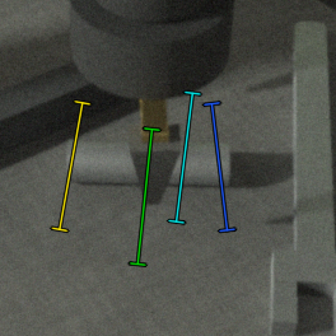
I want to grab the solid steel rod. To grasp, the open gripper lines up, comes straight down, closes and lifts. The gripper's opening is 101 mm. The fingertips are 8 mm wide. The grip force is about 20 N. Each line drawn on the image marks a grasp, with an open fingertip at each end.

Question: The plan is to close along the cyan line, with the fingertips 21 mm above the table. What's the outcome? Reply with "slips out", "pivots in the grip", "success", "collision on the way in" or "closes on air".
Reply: slips out
